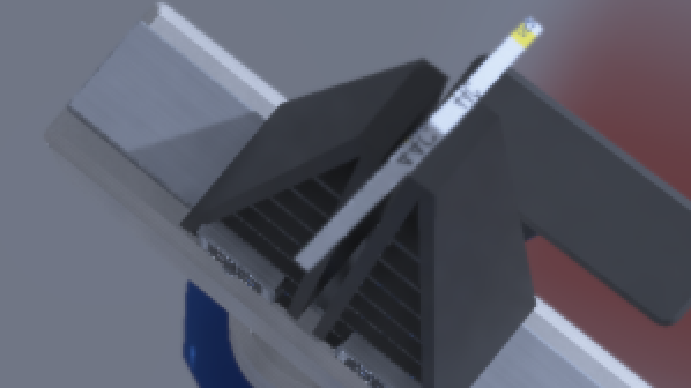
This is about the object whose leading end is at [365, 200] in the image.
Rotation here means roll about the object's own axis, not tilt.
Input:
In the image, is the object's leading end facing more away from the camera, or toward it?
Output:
Toward

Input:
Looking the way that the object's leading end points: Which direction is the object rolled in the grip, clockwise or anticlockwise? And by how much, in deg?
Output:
Anticlockwise, 6°

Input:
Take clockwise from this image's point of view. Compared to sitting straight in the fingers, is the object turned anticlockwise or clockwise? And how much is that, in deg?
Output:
Clockwise, 6°
